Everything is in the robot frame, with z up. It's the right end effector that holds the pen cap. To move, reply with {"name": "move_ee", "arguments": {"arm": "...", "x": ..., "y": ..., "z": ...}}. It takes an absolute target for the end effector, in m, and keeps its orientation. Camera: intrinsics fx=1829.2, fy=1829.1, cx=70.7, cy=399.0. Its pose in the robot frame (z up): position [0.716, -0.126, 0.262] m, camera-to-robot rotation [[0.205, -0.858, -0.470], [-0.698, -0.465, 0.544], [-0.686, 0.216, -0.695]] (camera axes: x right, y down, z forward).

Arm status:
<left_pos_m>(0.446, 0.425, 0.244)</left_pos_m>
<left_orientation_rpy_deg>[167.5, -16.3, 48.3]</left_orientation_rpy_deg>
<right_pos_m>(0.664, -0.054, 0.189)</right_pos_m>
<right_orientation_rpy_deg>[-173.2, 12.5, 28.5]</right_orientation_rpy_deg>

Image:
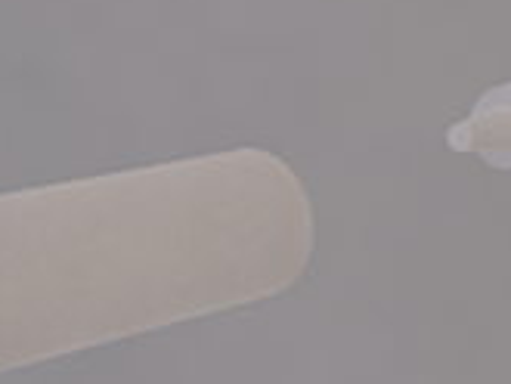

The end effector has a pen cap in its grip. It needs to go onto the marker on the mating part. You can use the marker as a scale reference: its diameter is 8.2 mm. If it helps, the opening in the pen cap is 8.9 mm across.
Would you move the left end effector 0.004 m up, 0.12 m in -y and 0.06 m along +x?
{"name": "move_ee", "arguments": {"arm": "left", "x": 0.506, "y": 0.305, "z": 0.248}}
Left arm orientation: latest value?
[167.5, -16.3, 48.3]
